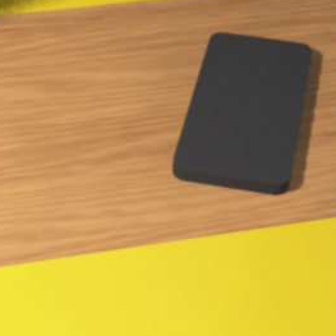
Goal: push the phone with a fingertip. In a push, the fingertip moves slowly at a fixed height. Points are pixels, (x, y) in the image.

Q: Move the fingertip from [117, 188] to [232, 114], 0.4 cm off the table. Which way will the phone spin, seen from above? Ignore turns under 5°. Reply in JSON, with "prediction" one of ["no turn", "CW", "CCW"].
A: {"prediction": "CCW"}
